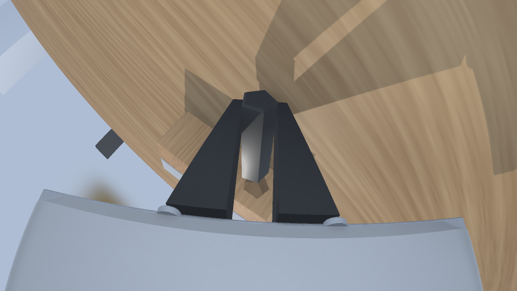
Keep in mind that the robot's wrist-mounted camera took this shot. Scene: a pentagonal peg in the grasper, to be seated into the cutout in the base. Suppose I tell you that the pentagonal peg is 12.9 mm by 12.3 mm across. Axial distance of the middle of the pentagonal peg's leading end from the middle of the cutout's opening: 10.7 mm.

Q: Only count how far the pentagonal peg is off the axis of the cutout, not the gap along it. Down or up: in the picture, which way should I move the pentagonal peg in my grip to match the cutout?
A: down
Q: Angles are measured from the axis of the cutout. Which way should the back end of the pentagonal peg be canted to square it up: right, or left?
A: It should be canted right.
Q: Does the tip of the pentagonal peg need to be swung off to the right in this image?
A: No.
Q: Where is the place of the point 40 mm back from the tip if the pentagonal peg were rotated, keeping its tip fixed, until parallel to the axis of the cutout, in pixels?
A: [279, 131]
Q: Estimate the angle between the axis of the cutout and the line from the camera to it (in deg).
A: 22°
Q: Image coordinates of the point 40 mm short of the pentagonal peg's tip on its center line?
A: [258, 106]
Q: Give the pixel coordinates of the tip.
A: [254, 172]
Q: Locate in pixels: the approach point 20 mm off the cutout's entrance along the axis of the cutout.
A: [266, 171]
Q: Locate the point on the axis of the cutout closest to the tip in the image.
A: [261, 178]
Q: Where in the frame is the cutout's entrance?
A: [256, 184]
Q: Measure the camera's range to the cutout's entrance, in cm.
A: 12.9 cm
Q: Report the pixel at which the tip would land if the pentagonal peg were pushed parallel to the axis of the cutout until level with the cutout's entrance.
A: [249, 179]
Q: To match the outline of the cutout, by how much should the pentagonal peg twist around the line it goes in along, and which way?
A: Clockwise, 8°.
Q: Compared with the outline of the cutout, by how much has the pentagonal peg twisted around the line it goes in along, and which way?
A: Anticlockwise, 8°.
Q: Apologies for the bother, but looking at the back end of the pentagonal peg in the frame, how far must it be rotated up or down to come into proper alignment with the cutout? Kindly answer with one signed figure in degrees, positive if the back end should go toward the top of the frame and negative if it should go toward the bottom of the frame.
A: -15°
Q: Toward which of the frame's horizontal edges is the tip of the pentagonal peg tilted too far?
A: Toward the bottom edge
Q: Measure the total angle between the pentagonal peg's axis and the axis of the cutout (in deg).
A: 18°
